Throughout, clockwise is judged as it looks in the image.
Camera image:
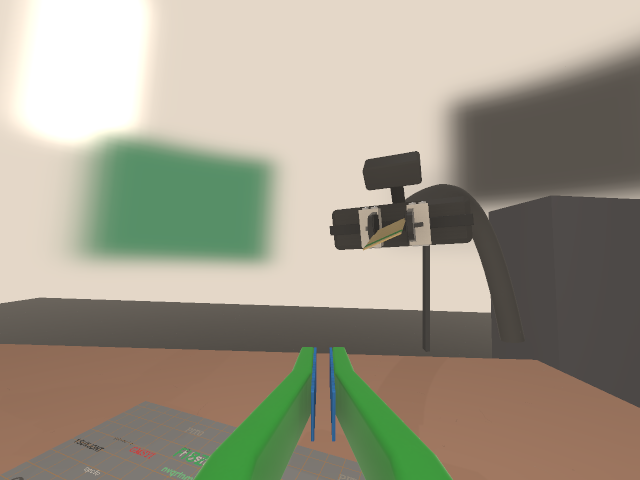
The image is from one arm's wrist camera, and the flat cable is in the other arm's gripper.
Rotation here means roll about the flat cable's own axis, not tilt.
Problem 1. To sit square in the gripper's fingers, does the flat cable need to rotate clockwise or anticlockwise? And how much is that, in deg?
clockwise, 20.6°

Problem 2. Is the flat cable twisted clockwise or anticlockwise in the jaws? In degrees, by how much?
anticlockwise, 20.6°
